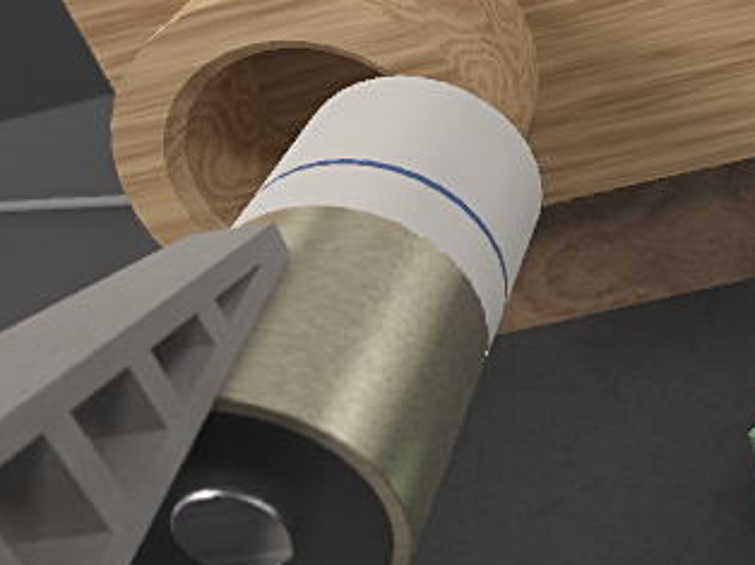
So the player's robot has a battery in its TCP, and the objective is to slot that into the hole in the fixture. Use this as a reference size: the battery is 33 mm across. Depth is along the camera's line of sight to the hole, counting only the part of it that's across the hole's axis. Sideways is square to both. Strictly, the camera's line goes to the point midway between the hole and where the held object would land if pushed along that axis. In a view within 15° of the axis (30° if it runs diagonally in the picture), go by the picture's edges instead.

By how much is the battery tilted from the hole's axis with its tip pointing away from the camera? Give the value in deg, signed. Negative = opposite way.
-4
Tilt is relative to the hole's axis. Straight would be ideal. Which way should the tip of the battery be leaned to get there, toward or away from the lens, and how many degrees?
Away from the lens, 4°
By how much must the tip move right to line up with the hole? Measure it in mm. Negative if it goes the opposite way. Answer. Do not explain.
-14
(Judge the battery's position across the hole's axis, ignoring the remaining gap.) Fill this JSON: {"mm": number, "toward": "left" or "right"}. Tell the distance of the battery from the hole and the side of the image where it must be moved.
{"mm": 14, "toward": "left"}
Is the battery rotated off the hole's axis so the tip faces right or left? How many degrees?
2° right
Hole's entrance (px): (312, 169)
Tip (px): (423, 179)
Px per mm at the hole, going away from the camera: 6.0
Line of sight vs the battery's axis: 37°
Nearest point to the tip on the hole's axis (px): (306, 180)
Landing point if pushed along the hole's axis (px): (428, 168)
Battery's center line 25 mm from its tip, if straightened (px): (376, 285)
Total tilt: 5°
